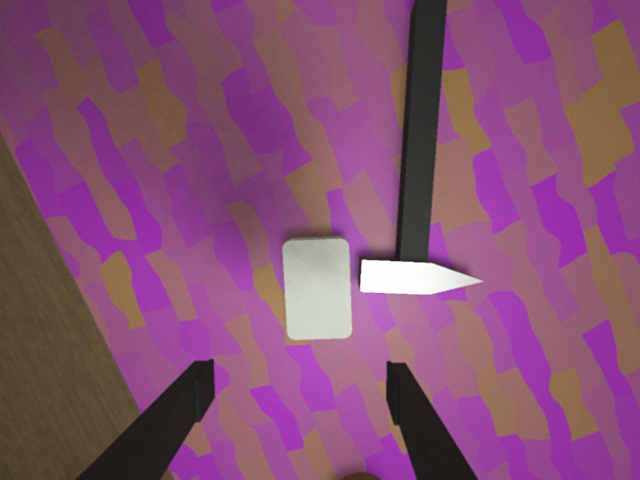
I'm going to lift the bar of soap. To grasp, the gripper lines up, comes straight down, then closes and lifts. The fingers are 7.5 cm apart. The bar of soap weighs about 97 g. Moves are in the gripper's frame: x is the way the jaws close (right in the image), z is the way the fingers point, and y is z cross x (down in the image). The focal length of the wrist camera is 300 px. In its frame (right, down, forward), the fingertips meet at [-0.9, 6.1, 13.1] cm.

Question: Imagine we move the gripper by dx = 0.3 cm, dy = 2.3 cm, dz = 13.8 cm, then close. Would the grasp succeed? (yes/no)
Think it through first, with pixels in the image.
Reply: Open fingertips: [276, 317] and [359, 317]
Their height above the table: 1.2 cm
Way in: clear.
The fingers overlap it by 1.4 cm from their tips.
Width at the pads: 5.5 cm
Once gripped, the pads press on it head-on.
Weight: about 97 g
Center of mass: [318, 286], 2.9 cm horizontally from the middle of where it's gripped
The pads can hold that.
Answer: yes
